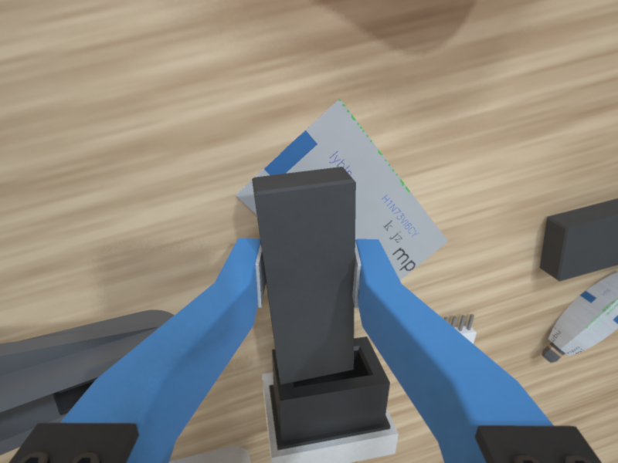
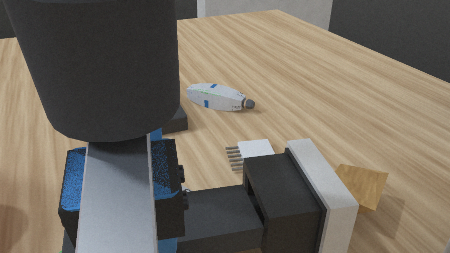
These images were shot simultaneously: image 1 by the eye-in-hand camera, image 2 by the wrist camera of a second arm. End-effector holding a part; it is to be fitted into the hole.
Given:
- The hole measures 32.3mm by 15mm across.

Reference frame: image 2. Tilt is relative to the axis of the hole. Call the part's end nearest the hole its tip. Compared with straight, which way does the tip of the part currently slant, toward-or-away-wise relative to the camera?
Away from the camera

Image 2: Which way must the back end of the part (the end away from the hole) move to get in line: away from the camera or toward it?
Away from the camera

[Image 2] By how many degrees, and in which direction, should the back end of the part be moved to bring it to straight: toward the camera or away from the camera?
5.4°, away from the camera

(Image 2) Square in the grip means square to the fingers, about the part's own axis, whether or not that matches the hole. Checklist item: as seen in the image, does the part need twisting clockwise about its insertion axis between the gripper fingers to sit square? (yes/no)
Yes

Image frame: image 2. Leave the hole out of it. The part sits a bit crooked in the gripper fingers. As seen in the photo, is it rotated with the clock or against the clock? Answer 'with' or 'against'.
against

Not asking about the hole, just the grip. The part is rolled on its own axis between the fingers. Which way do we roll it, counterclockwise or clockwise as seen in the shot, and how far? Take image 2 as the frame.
Clockwise, 11.8°

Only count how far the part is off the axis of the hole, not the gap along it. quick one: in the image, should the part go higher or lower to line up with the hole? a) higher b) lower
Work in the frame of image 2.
a

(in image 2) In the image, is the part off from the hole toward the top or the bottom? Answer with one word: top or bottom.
bottom

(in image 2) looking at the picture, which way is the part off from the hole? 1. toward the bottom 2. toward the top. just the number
1

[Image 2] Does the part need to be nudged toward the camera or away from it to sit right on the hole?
Away from it
